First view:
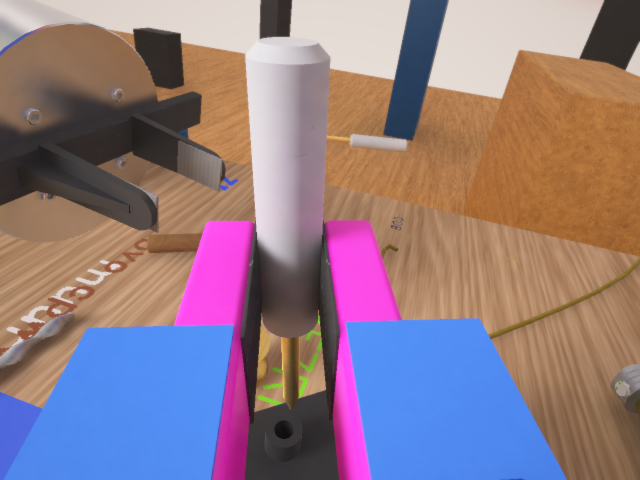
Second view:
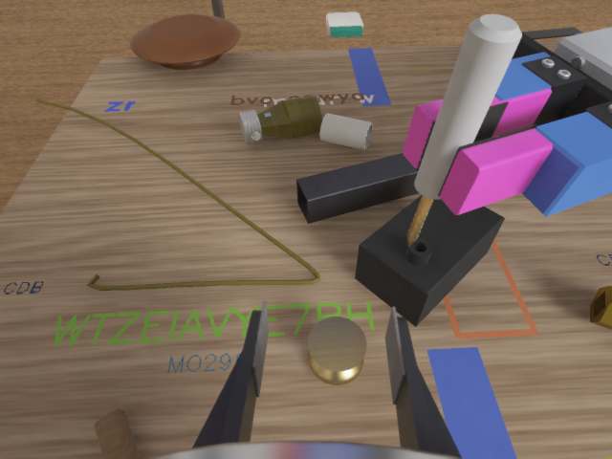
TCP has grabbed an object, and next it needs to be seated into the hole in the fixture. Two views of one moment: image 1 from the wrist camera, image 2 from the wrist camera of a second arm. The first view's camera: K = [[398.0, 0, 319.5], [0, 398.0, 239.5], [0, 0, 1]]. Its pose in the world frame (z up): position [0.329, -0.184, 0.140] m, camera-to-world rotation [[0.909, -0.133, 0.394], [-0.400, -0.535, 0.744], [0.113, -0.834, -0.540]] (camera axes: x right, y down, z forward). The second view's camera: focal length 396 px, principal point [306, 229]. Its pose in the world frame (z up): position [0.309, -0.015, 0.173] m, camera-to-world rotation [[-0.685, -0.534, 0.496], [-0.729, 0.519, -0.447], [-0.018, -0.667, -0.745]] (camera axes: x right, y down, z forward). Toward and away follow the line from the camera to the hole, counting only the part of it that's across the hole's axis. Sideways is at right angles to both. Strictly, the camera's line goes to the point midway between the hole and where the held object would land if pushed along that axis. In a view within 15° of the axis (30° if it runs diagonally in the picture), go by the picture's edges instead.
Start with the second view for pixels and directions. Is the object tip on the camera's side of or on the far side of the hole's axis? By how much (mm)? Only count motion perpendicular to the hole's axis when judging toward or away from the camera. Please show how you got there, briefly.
The second view: tip at [408, 245], hole at [420, 247]
The first view: tip at [291, 409], hole at [284, 429]
Let g be the gap along the axis, d the offset away from the second view's camera, and s the offset to the right in the second view
s ≈ -5.1 mm
In the second view it looks -1.0 mm out along the axis: 0.66 g + 0.75 d + 0.02 s = -1.0
In the first view it looks 5.4 mm out along the axis: 0.52 g - 0.55 d - 0.65 s = 5.4
Solving: g = 1.4 mm, d = -2.4 mm
Answer: 2.4 mm to the camera's side
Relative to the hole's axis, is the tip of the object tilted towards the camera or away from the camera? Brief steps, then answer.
If it were straight, the object would be seen about 41° from end-on
It's seen about 39° from end-on
Its upper end leans 41 - 39 = 2° towards the camera, so its tip points away from the camera
Answer: Away
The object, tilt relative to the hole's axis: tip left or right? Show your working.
Tip at [408, 245]
50 mm back along its center line: [443, 159]
If it were straight, that would be at [433, 153]
The difference has a component of 10.8 px right
At about 3.03 px/mm, that's 10.8 / 3.03 = 3.6 mm
Its upper end leans asin(3.6 / 50) = 4° that way, so its tip points left
Answer: Left
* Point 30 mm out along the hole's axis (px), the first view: [292, 356]
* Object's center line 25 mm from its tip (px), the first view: [290, 351]
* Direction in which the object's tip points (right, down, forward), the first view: [-0.04, 0.82, 0.57]
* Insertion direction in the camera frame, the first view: [-0.11, 0.83, 0.54]
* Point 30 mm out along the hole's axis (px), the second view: [435, 197]
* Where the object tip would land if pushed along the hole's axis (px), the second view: [407, 247]
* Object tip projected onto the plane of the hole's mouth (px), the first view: [290, 412]
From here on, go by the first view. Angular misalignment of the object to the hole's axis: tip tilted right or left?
Right
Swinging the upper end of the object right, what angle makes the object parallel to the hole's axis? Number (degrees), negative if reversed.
4
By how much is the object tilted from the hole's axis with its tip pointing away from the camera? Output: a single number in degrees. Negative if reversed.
2
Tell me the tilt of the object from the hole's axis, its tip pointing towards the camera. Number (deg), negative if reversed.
-2
